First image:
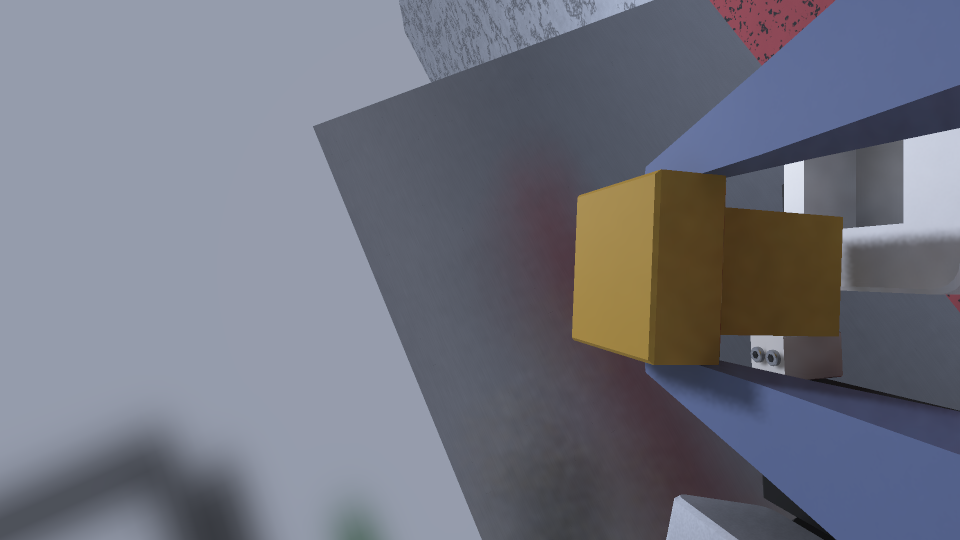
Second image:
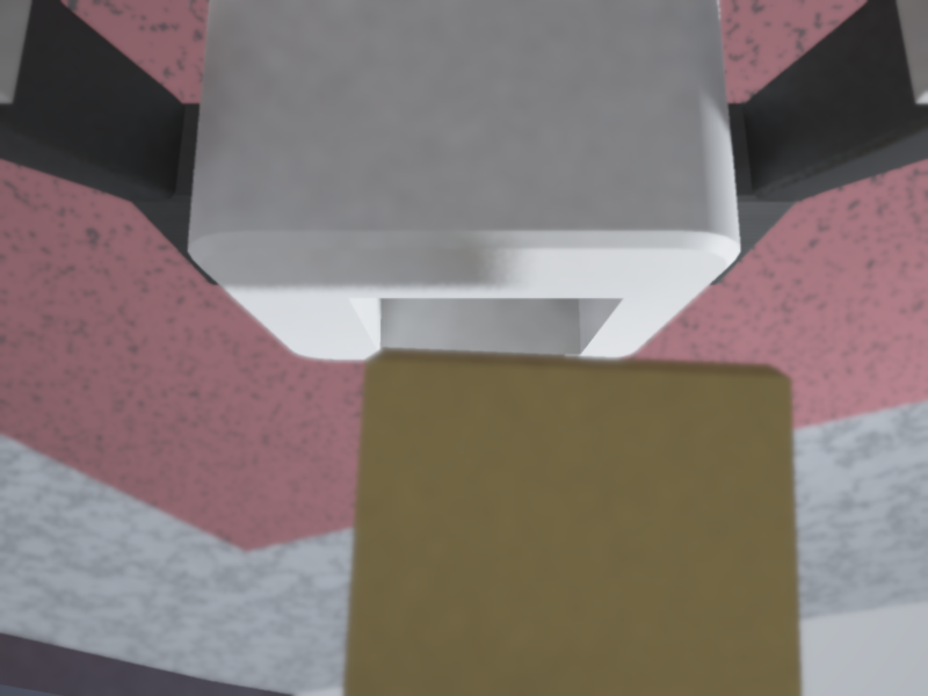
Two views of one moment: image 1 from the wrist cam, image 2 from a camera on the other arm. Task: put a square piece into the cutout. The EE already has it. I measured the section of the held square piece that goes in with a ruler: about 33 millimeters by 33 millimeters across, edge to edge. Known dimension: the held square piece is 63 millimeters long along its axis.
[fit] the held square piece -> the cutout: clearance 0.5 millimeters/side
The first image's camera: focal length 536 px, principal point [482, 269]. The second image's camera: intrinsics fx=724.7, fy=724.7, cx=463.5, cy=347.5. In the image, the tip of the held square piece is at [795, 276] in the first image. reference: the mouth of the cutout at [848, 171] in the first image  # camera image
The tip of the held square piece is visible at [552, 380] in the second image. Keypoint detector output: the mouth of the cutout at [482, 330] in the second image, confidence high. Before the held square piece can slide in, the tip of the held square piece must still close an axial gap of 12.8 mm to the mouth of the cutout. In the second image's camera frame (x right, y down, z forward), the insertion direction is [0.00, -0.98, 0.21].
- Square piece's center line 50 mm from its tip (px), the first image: [650, 269]
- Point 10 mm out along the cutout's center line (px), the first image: [820, 170]
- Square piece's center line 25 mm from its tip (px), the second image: [546, 644]
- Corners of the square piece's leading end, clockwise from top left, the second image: [383, 347], [769, 363], [664, 402], [411, 391]
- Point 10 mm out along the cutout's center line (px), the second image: [483, 398]
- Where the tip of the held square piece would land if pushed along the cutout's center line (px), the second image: [549, 259]
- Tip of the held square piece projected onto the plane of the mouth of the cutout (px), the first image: [831, 276]
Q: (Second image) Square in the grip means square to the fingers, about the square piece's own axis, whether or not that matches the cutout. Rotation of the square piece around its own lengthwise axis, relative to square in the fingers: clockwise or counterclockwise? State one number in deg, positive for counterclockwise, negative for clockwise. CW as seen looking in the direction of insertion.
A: 0
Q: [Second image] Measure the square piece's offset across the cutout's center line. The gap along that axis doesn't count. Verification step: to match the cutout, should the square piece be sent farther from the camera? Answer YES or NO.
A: YES
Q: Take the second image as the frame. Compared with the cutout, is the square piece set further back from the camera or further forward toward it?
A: Further forward
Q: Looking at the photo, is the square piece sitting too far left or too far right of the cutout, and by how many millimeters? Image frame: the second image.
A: Too far right, 8.2 mm
